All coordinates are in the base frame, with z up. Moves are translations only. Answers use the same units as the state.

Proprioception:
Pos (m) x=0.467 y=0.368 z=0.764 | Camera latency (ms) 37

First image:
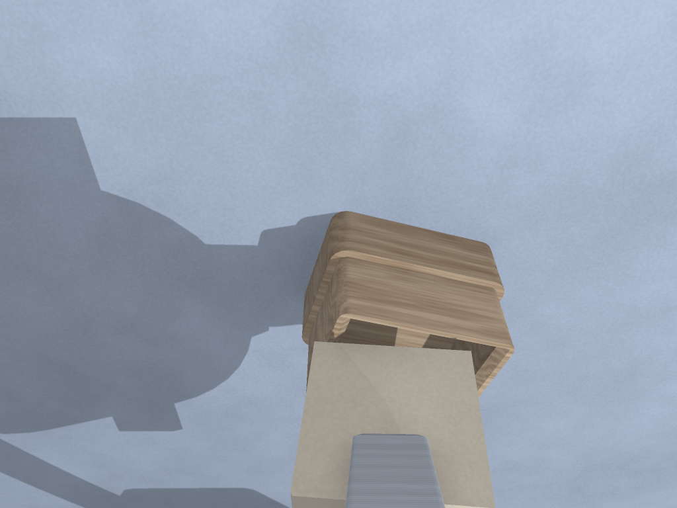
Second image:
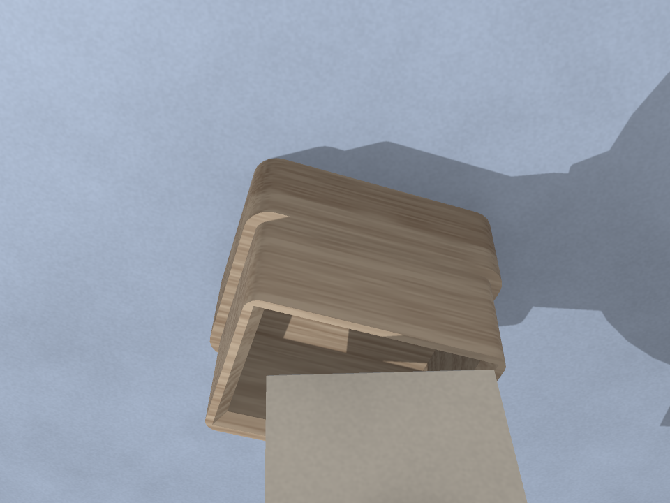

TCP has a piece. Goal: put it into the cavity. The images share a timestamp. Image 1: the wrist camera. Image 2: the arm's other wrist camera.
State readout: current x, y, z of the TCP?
x=0.467 y=0.368 z=0.764
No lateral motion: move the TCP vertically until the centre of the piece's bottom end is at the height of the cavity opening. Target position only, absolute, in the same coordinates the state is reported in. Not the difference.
x=0.467 y=0.368 z=0.761
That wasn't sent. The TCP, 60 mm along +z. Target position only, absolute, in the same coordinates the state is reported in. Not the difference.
x=0.467 y=0.368 z=0.824
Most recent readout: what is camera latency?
37 ms
